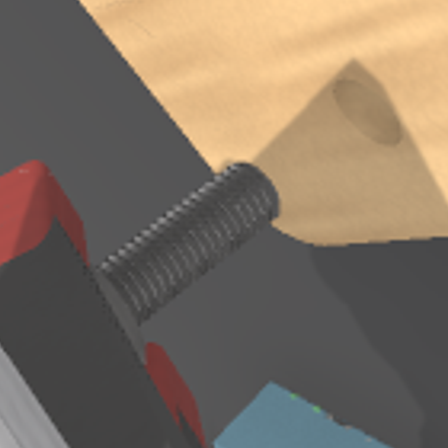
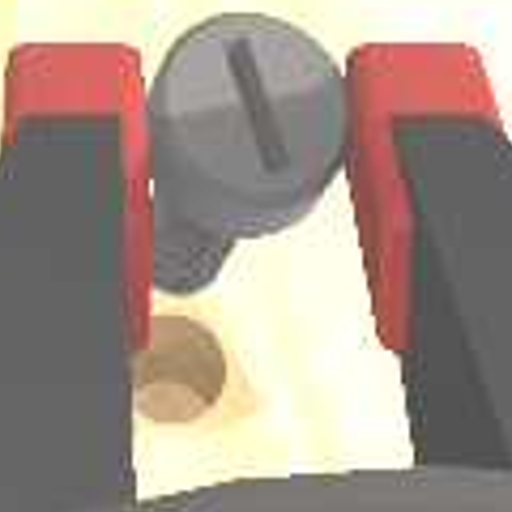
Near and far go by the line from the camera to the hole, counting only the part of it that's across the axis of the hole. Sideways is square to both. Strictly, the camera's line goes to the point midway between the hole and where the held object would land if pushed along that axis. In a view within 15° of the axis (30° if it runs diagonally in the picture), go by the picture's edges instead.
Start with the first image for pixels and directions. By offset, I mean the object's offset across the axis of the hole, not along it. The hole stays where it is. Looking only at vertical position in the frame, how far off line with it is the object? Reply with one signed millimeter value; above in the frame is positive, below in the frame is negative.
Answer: +1.9 mm

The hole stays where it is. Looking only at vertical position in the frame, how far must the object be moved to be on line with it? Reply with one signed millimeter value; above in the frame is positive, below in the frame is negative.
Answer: -1.9 mm

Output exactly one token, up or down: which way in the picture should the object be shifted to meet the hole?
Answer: down

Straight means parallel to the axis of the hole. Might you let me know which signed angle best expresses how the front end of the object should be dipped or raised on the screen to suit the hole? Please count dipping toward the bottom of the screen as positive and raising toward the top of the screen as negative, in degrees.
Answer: -6°

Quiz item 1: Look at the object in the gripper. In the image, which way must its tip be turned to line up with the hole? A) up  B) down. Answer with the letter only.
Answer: A

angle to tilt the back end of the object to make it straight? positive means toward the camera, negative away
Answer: -7°

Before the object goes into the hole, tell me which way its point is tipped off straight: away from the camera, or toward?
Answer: Away

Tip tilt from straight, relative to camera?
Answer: 7° away from the camera.

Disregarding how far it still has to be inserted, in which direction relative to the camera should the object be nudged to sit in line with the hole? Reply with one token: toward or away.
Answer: toward

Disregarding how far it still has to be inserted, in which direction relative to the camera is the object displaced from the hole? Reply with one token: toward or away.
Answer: away
